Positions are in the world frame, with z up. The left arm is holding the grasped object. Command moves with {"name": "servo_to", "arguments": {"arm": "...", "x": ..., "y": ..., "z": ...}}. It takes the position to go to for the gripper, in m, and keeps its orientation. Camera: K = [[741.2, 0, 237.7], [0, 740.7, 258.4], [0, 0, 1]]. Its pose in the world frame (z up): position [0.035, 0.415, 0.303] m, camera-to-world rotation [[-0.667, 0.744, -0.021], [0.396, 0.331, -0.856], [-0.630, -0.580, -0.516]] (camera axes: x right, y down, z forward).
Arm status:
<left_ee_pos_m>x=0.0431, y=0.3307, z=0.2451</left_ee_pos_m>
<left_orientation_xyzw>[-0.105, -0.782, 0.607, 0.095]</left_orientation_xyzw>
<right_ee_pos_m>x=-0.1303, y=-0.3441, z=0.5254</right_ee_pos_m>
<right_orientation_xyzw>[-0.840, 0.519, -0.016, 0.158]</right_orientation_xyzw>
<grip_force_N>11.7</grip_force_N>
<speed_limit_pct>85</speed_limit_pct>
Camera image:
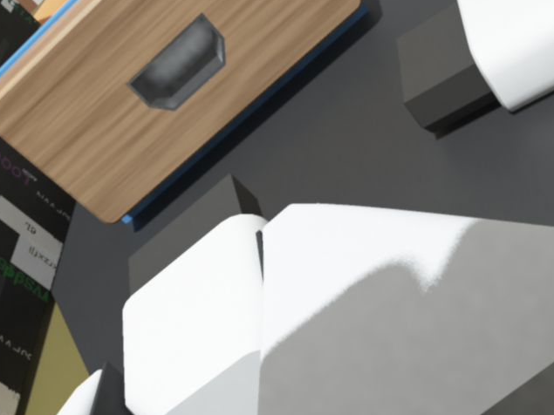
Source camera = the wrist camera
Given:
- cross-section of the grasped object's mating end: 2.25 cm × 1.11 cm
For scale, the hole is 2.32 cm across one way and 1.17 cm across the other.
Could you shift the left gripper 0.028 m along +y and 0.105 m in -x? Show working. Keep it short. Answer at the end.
Now at x=0.0431, y=0.3307, z=0.2451
Move by x=-0.1050, y=0.0280, z=0.0000
x: 0.0431 - 0.1050 = -0.0619
y: 0.3307 + 0.0280 = 0.3587
z: 0.2451 + 0.0000 = 0.2451
=> {"name": "servo_to", "arguments": {"arm": "left", "x": -0.0619, "y": 0.3587, "z": 0.2451}}
